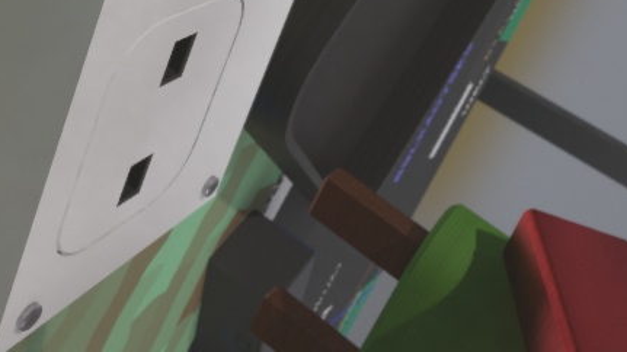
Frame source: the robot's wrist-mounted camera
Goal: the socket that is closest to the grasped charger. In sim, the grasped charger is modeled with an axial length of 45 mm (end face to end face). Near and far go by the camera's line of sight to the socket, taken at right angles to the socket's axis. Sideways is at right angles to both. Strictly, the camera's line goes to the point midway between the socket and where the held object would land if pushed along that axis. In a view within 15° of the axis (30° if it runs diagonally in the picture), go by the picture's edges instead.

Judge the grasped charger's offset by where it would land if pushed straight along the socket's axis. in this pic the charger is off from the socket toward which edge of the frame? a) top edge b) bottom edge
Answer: b
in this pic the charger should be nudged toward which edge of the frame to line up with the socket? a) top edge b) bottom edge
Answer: a
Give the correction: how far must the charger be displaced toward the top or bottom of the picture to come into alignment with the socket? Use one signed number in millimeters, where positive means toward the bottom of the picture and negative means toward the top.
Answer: -3.9 mm
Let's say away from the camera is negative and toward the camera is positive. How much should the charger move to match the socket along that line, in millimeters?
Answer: +3.2 mm
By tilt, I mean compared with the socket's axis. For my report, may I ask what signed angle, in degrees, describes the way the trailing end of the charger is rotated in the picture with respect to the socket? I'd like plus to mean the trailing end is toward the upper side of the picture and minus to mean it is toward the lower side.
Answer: -3°
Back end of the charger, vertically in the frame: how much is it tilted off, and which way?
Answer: 3°, down
